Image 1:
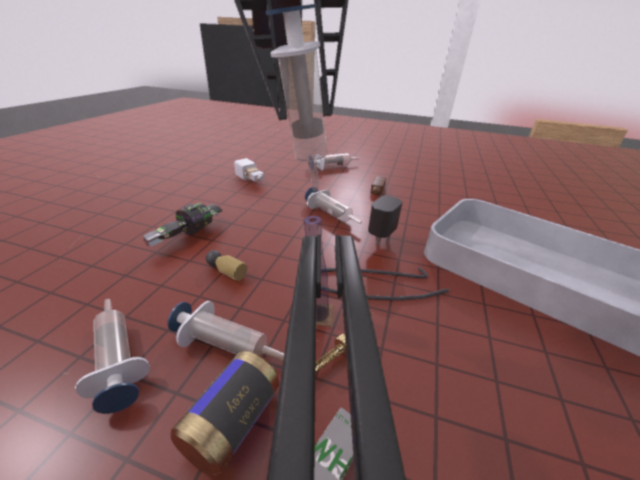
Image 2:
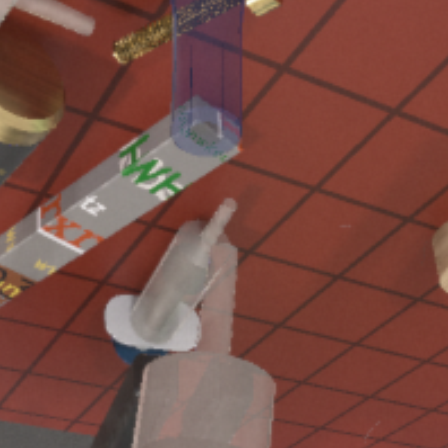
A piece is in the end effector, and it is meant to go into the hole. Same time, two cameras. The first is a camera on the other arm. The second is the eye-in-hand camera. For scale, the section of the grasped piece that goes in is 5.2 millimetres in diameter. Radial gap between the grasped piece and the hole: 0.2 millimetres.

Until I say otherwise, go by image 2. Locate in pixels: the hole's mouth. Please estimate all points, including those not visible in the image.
(206, 134)
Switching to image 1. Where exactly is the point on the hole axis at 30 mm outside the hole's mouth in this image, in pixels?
(310, 176)
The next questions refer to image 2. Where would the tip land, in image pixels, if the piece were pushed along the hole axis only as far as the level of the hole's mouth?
(224, 139)
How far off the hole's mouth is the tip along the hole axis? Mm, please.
21.6 mm
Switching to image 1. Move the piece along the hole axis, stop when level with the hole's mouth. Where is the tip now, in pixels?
(317, 220)
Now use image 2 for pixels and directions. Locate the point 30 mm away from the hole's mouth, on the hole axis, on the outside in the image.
(203, 293)
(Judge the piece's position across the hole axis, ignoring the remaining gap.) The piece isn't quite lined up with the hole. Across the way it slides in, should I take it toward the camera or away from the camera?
toward
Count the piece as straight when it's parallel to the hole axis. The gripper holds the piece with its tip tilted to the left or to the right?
The tip is tilted to the right.
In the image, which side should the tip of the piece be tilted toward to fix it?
Left
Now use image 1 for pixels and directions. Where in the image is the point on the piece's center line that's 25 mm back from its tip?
(310, 149)
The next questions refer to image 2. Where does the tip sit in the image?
(224, 251)
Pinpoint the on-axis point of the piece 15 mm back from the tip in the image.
(213, 338)
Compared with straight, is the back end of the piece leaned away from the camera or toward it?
Away from the camera
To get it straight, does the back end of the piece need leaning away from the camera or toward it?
Toward the camera
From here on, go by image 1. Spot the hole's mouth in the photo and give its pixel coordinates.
(312, 219)
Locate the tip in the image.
(316, 189)
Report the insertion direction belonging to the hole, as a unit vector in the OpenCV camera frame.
[0.03, 0.83, 0.55]
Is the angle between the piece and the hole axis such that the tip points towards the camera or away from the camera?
Away
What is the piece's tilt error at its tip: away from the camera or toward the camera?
The tip is off by 3° away from the camera.
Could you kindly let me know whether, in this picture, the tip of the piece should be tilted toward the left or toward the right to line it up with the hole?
The tip should be tilted toward the left.
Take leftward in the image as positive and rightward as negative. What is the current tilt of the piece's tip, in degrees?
-5°
